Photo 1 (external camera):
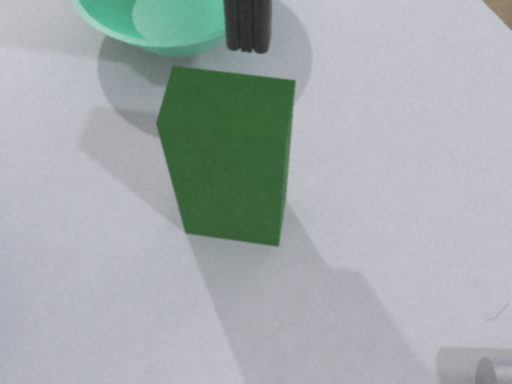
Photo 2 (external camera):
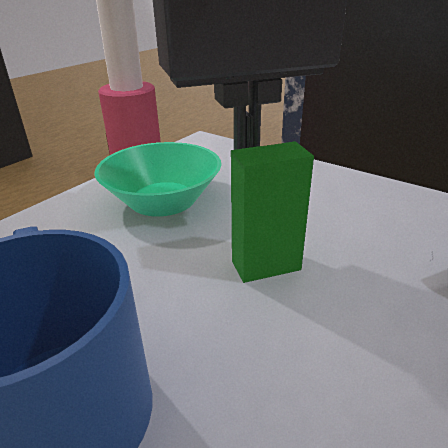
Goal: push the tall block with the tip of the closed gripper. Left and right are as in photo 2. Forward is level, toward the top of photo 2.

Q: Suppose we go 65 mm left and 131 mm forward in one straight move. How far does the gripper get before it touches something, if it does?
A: All the way
